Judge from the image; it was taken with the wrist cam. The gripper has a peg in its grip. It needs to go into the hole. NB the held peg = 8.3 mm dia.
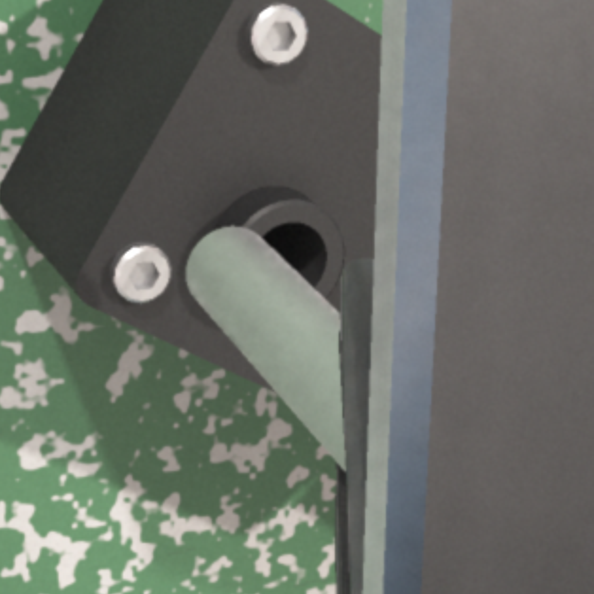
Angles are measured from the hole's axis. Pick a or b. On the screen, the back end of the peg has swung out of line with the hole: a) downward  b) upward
a
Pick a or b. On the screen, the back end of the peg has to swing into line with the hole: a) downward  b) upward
b
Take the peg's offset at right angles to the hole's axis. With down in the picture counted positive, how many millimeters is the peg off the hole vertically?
-4.5 mm
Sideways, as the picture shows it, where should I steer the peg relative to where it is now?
Further right
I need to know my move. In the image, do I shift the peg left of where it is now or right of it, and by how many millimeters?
Right of it, 10.5 mm
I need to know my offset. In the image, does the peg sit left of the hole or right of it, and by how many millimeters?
Left of it, 10.5 mm
